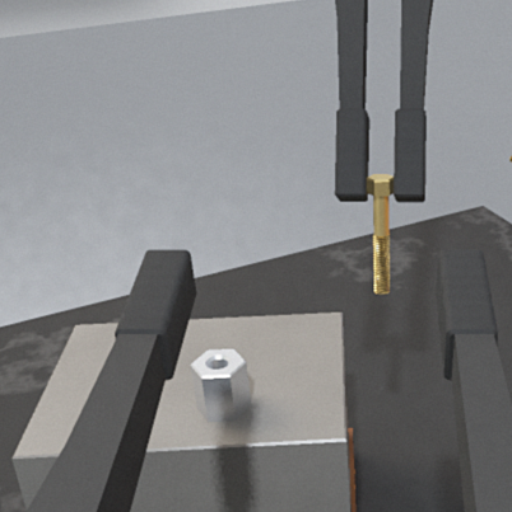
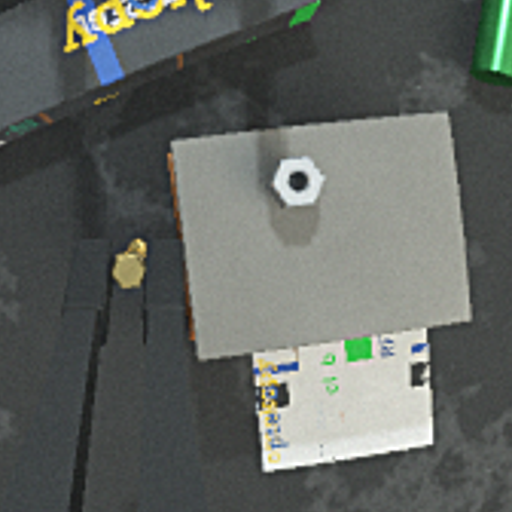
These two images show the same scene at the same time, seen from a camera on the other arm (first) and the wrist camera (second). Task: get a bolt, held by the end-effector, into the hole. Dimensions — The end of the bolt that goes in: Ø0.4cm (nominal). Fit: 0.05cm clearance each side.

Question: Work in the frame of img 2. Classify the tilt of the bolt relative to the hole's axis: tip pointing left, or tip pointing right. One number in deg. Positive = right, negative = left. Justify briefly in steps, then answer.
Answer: Tip at (138, 247)
20 mm back along its center line: (132, 262)
If it were straight, that would be at (132, 250)
The difference has a component of 0.2 px left
At about 4.87 px/mm, that's 0.2 / 4.87 = 0.0 mm
Its rear end leans asin(0.0 / 20) = 0° that way
Answer: 0
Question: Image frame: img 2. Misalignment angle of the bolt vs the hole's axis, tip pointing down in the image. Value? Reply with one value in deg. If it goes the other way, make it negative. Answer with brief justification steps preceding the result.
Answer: Tip at (138, 247)
20 mm back along its center line: (132, 262)
If it were straight, that would be at (132, 250)
The difference has a component of 12.4 px down in the image
At about 4.91 px/mm, that's 12.4 / 4.91 = 2.5 mm
Its rear end leans asin(2.5 / 20) = 7° that way, so its tip points up in the image
Answer: -7
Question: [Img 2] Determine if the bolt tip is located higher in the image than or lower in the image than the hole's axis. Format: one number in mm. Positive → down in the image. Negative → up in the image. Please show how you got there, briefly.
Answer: Tip at (138, 247), hole at (298, 181)
Gap along the axis ≈ 11.4 mm
Pushed straight in, it lands at (140, 246)
Its miss has a component of 65.8 px down in the image
Scale that way ≈ 4.06 px/mm
Offset = 65.8 / 4.06 = 16.2 mm
Answer: 16.2
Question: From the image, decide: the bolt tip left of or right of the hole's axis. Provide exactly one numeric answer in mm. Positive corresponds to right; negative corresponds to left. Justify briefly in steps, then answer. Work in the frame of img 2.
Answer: Tip at (138, 247), hole at (298, 181)
Gap along the axis ≈ 11.4 mm
Pushed straight in, it lands at (140, 246)
Its miss has a component of 158.7 px left
Scale that way ≈ 4.03 px/mm
Offset = 158.7 / 4.03 = 39.4 mm
Answer: -39.4
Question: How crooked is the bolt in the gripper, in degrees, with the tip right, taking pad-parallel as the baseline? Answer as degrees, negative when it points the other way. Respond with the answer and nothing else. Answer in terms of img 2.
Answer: 0
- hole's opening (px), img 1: (218, 362)
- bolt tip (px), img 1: (382, 291)
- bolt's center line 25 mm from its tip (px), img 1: (381, 196)
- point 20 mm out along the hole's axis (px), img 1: (208, 291)
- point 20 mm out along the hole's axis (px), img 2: (313, 175)
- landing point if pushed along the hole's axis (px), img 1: (383, 329)
